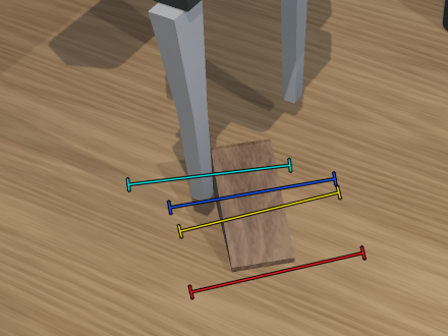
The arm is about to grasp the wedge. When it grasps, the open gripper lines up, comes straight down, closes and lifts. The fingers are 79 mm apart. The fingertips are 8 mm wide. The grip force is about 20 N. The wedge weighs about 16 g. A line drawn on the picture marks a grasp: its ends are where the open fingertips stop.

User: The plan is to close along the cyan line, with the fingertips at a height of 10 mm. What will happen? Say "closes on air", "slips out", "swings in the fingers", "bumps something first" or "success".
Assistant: slips out
